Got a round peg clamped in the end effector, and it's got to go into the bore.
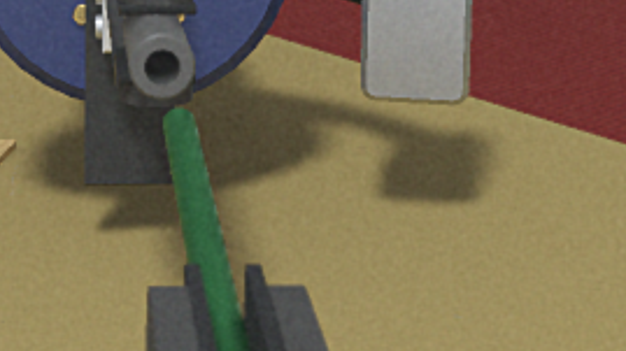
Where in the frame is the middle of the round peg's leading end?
(178, 122)

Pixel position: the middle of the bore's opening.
(162, 67)

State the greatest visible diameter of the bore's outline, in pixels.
36

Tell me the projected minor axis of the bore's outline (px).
35

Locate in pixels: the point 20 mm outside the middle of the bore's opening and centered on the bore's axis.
(171, 101)

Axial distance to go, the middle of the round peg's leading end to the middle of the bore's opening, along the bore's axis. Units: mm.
Unclear from nearly end-on: roughly 1 to 21 mm. A side view would settle it.

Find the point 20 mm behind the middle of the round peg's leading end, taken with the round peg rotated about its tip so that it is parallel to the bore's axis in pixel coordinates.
(191, 167)

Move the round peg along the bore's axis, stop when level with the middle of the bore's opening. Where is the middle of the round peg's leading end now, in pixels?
(170, 91)

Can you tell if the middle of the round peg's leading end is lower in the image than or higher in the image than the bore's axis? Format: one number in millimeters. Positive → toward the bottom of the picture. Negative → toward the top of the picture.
3

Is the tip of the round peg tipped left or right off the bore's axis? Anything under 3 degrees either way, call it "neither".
neither

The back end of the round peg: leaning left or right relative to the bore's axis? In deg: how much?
0.9 degrees right

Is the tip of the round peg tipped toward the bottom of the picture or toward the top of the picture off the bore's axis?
Up

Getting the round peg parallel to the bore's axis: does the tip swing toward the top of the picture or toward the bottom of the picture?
Down
